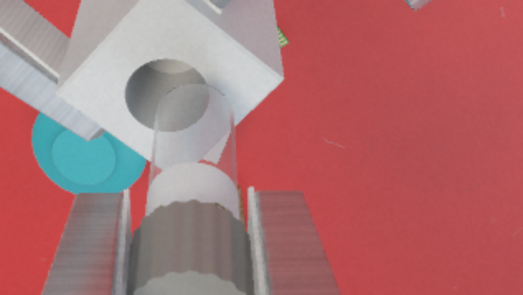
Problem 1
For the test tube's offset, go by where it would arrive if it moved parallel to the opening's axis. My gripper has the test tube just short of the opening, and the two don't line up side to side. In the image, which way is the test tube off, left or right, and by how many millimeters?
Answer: Right, 5.0 mm

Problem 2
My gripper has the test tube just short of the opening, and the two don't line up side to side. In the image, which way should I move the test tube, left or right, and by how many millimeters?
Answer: Left, 5.0 mm
